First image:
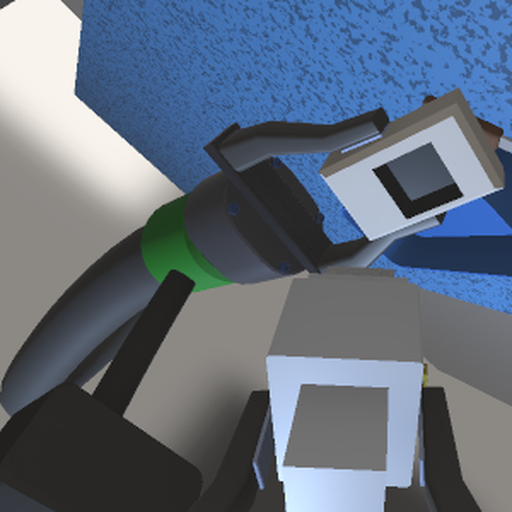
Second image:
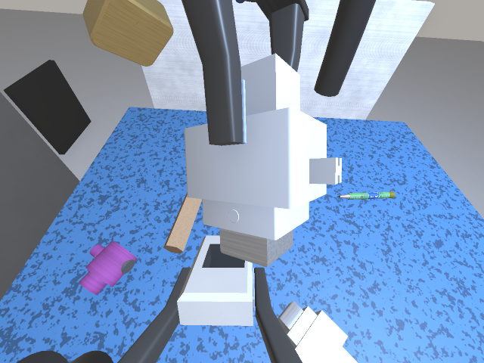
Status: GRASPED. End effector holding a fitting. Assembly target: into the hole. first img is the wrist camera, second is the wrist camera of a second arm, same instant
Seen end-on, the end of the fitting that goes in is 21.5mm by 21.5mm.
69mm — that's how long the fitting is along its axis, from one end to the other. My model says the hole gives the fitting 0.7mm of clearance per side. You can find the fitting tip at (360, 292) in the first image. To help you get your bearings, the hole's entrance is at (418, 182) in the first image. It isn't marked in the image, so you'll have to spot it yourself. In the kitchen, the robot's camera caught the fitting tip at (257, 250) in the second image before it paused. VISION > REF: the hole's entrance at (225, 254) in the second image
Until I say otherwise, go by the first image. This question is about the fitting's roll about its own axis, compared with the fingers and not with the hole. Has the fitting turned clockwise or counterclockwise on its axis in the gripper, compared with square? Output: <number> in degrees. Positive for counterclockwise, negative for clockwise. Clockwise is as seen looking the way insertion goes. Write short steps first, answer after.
Across its tip, its midline runs from (330, 290) to (391, 293)
Square in the fingers, that would run from (330, 293) to (391, 291)
So it's rolled about 6° clockwise
So: -6
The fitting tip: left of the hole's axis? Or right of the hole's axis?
left
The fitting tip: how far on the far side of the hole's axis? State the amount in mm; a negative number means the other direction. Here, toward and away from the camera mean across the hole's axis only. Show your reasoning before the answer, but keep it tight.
The first image: tip at (360, 292), hole at (418, 182)
The second image: tip at (257, 250), hole at (225, 254)
Let g be the gap along the axis, d the offset away from the first image's camera, and s the offset to the right in the first image
s ≈ -8.2 mm
In the first image it looks 40.1 mm out along the axis: 0.53 g + 0.84 d + 0.04 s = 40.1
In the second image it looks 0.5 mm out along the axis: 0.82 g - 0.46 d + 0.34 s = 0.5
Solving: g = 22.9 mm, d = 33.7 mm
So: 33.7
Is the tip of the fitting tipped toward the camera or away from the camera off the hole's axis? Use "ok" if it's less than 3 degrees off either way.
away
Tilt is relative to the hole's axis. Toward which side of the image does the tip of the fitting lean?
Left
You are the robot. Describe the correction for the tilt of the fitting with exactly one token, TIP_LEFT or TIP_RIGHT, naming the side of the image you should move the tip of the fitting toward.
TIP_RIGHT
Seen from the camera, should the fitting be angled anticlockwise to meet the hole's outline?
Yes
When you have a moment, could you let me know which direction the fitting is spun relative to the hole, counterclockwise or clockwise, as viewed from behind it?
Clockwise
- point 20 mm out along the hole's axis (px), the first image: (409, 217)
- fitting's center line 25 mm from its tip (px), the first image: (354, 348)
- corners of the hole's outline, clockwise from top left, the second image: (209, 243), (245, 243), (244, 267), (201, 267)
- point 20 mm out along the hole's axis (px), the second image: (223, 223)
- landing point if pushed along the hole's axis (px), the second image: (258, 295)
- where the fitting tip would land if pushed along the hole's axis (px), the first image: (374, 248)
